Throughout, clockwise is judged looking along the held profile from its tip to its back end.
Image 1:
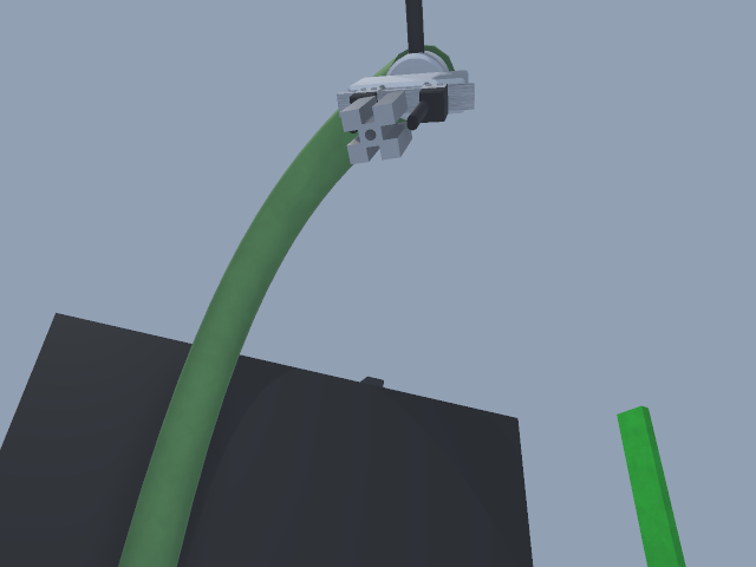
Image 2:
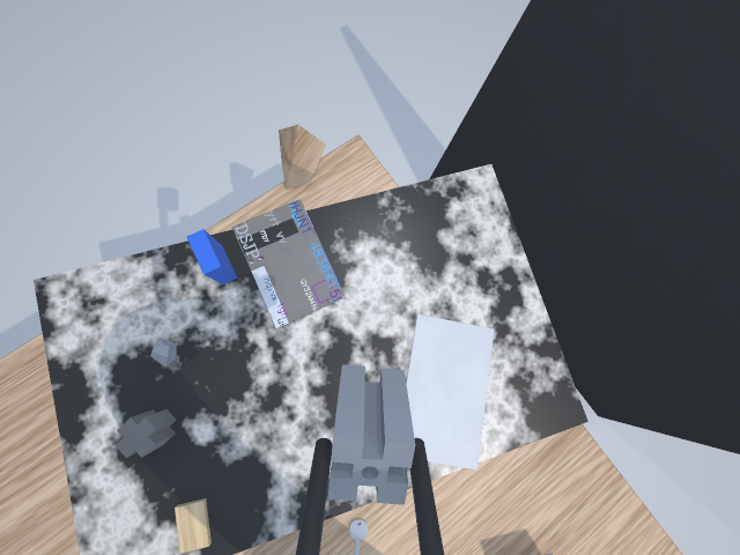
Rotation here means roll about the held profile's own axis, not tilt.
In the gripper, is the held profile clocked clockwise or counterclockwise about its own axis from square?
counterclockwise
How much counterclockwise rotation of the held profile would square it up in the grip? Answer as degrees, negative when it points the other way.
-6
